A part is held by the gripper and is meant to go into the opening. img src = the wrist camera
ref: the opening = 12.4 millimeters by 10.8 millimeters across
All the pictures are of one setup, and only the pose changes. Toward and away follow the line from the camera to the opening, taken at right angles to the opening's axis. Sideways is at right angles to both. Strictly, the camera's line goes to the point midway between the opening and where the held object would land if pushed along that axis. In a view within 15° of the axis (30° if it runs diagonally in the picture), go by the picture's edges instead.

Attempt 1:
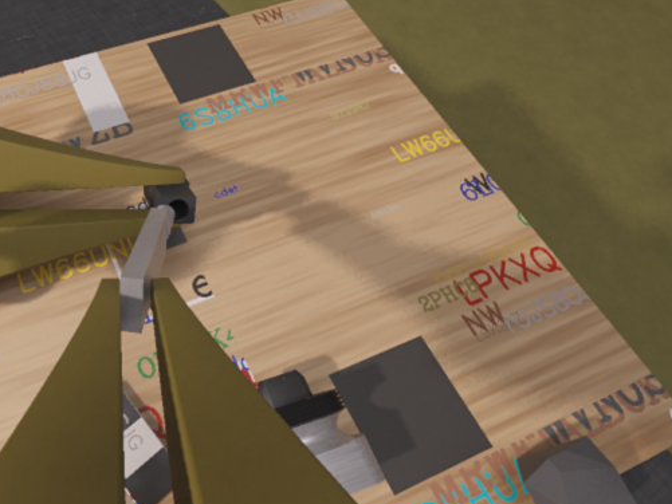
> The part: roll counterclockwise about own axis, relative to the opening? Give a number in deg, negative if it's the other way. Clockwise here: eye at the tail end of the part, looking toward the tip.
-0.2
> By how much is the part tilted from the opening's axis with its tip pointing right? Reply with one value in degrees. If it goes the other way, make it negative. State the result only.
15.8
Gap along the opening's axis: 5.1 mm

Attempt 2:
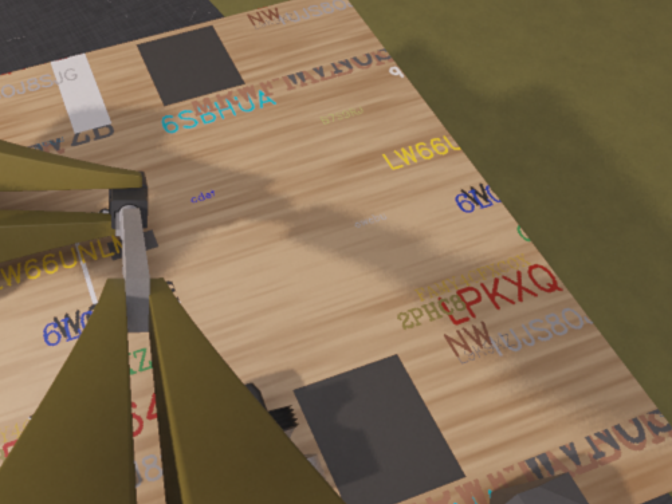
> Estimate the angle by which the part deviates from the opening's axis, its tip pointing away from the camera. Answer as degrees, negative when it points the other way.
0.0
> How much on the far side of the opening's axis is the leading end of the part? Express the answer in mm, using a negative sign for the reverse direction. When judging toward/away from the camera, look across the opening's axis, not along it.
-0.3
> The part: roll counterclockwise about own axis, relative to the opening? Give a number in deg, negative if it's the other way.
0.0
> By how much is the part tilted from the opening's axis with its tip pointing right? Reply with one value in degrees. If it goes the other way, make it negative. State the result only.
-0.1
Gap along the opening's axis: 0.4 mm

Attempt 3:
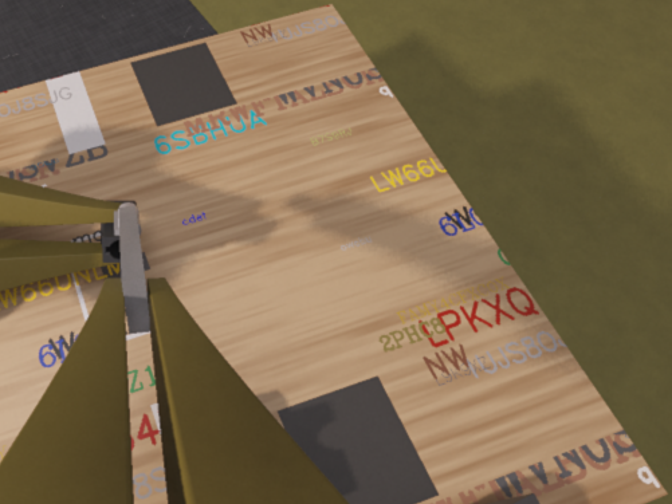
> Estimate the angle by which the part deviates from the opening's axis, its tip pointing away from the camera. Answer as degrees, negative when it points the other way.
0.5
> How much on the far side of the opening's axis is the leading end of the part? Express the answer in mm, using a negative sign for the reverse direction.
-20.4
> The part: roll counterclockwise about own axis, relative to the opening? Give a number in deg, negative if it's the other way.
6.9
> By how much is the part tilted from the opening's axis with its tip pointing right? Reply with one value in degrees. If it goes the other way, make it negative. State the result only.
-0.3
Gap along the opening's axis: 0.2 mm

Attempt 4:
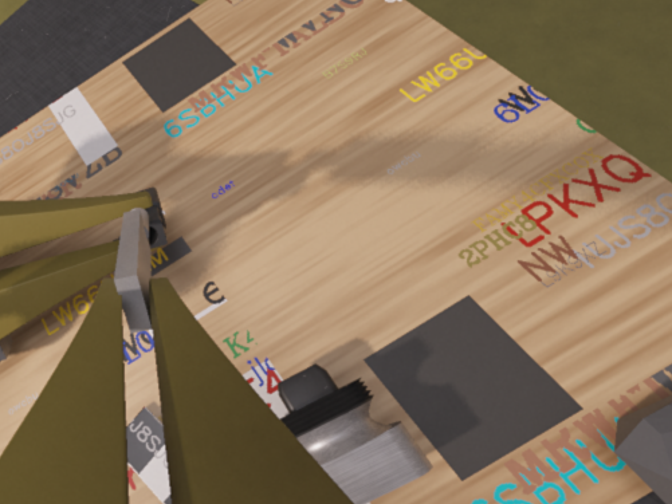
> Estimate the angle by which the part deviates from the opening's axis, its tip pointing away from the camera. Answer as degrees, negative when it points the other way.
1.4
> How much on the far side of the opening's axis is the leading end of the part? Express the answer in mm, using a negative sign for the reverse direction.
-11.5
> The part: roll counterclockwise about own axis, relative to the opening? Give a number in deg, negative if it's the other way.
-3.0
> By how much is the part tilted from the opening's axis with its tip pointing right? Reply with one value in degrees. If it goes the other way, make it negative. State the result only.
3.1
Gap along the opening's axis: 2.4 mm
